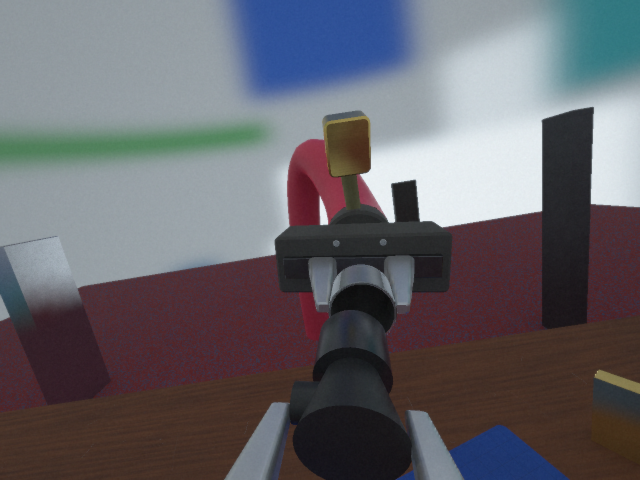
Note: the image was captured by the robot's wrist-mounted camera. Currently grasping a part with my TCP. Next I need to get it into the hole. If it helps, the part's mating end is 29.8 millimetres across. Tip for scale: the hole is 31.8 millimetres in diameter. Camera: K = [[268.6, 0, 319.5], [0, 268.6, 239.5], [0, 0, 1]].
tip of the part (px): [352, 336]
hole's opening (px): [362, 313]
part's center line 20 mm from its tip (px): [352, 371]
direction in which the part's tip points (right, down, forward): [0.12, -0.34, 0.93]
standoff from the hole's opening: 15.0 mm
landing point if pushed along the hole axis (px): [353, 318]
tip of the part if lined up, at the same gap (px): [362, 330]
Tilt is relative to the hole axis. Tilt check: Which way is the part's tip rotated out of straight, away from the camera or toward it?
The tip is rotated 5.3° toward the camera.
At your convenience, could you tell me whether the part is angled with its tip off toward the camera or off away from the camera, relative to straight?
Toward
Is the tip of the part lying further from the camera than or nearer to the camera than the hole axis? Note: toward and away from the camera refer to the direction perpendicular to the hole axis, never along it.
further
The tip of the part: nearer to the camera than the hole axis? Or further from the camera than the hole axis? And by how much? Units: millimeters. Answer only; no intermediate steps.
3.1 mm further
